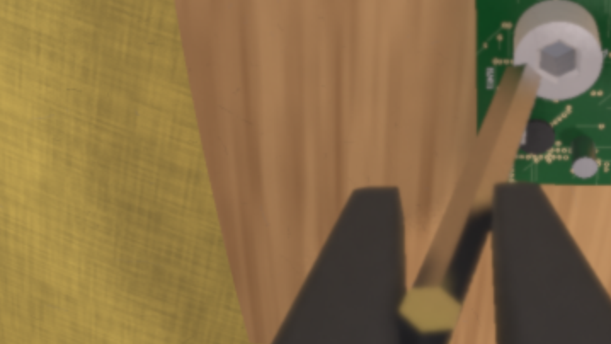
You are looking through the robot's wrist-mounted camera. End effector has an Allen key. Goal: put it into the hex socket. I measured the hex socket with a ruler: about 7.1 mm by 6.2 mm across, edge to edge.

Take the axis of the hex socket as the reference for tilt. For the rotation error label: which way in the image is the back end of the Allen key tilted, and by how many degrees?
Left, 11°
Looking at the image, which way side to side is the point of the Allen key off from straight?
Right
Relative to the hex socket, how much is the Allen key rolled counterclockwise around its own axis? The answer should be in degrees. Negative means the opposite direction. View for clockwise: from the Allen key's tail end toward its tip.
-12
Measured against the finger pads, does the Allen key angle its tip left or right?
right
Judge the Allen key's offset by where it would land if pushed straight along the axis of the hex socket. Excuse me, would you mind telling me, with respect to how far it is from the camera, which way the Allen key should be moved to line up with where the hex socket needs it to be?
Farther from the camera
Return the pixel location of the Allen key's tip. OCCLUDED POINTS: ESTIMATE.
(522, 79)
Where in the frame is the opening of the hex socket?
(558, 61)
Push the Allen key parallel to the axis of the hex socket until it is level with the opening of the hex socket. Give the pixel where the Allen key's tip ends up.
(522, 56)
